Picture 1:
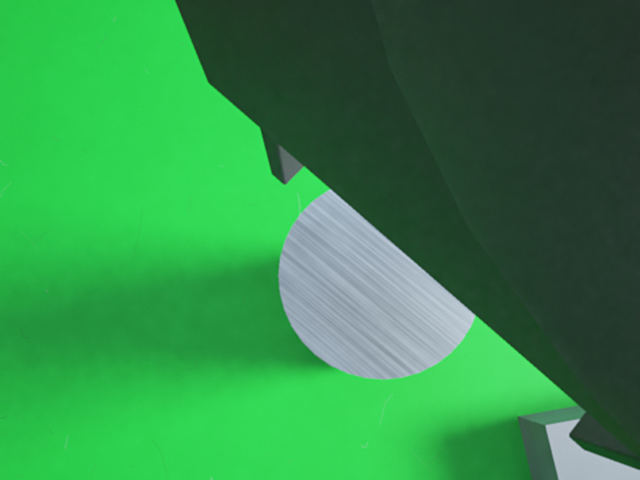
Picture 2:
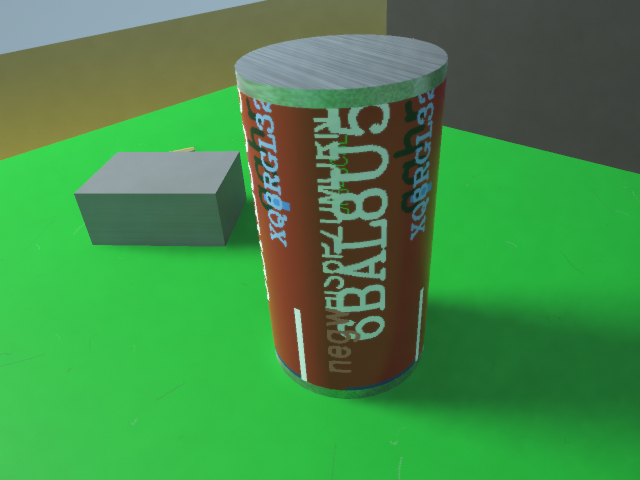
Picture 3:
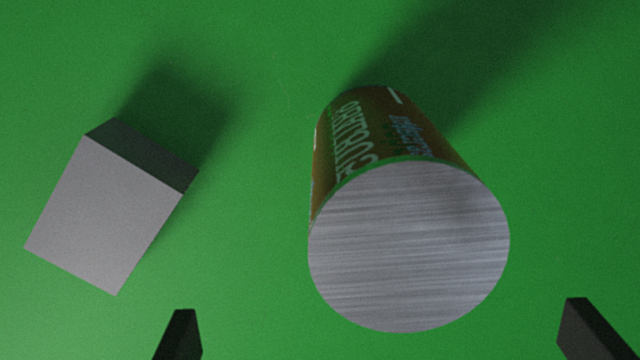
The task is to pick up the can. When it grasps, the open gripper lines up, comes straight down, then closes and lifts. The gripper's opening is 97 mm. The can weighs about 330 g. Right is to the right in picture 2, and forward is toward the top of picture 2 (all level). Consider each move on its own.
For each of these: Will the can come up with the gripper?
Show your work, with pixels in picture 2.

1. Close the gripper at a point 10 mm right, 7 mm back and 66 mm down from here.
Open fingertips: (278, 124) and (438, 218)
Their height above the table: 85 mm
Way in: clear.
The fingers overlap it by 37 mm from their tips.
Width at the pads: 65 mm
Once gripped, the pads press on it head-on.
Weight: about 330 g
Center of mass: (344, 222), 1 mm horizontally from the middle of where it's gripped
The pads can hold that.
Answer: Yes.

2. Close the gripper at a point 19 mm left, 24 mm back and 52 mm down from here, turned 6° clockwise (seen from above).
Open fingertips: (209, 106) and (323, 215)
Their height above the table: 99 mm
Way in: clear.
The fingers overlap it by 23 mm from their tips.
They meet a corner or a slope.
That's too steep for friction to hold.
Answer: No.

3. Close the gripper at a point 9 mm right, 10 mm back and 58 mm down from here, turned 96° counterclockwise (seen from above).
Open fingertips: (216, 190) and (436, 109)
Their height above the table: 93 mm
Way in: clear.
The fingers overlap it by 29 mm from their tips.
Width at the pads: 65 mm
Once gripped, the pads press on it head-on.
Weight: about 330 g
Center of mass: (344, 222), 0 mm horizontally from the middle of where it's gripped
The pads can hold that.
Answer: Yes.

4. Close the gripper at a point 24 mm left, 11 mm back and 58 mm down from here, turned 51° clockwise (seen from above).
Open fingertips: (164, 220) and (295, 103)
Their height above the table: 94 mm
Way in: clear.
The fingers overlap it by 28 mm from their tips.
They meet a corner or a slope.
That's too steep for friction to hold.
Answer: No.

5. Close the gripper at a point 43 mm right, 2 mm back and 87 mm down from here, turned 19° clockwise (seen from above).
Open fingertips: (388, 153) and (495, 275)
Their height above the table: 64 mm
Way in: clear.
The fingers overlap it by 58 mm from their tips.
They only catch its edge, so the first finger pushes it aside.
Answer: No.

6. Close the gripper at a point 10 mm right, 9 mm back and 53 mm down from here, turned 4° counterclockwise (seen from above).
Open fingertips: (269, 97) and (455, 175)
Their height above the table: 98 mm
Way in: clear.
The fingers overlap it by 24 mm from their tips.
Width at the pads: 65 mm
Once gripped, the pads press on it head-on.
Weight: about 330 g
Center of mass: (344, 222), 1 mm horizontally from the middle of where it's gripped
The pads can hold that.
Answer: Yes.
